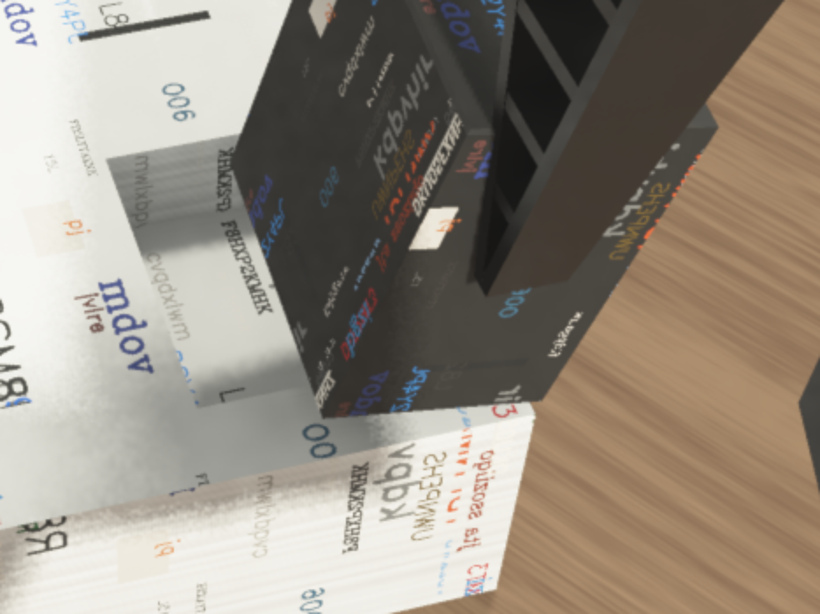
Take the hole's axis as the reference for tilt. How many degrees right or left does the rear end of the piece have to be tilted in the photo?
13.5° left.
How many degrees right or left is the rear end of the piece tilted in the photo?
13.5° right.
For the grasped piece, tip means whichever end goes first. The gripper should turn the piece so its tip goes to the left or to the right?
So the tip goes to the right.
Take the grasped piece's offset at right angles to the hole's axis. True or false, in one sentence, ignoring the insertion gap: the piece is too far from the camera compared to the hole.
False, it is not too far from the camera.
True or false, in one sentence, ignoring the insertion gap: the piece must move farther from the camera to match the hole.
True, it must move farther from the camera.
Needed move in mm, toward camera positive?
-12 mm
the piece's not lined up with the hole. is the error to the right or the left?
to the right
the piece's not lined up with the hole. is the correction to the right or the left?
to the left
